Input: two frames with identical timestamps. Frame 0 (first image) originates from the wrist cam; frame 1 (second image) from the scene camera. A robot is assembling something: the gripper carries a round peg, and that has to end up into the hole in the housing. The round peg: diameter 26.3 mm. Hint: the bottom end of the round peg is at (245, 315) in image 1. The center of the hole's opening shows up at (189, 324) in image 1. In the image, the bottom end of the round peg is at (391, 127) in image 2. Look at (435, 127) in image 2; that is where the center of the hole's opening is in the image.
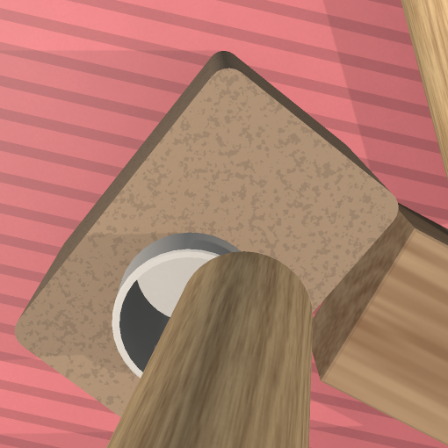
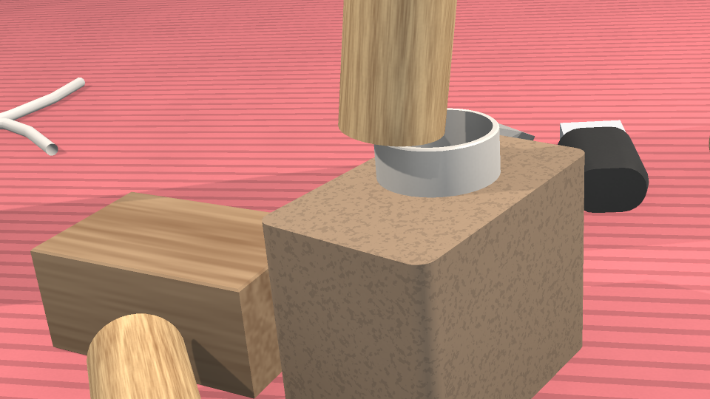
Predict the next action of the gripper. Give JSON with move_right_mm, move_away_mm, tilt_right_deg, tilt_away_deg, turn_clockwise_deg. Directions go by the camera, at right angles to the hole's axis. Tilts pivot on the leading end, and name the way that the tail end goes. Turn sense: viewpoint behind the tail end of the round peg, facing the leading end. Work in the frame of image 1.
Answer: {"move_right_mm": -11.1, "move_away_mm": 2.5, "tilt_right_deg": 8, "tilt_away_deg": 1, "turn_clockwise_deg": 0}
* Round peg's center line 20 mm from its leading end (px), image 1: (235, 357)
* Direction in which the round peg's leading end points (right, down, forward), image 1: [0.16, -0.20, 0.97]
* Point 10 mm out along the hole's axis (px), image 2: (433, 89)
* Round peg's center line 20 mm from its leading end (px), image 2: (396, 48)
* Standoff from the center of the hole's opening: 1.9 mm
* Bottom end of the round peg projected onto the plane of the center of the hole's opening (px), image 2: (392, 134)
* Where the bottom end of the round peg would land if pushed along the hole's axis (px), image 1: (245, 312)
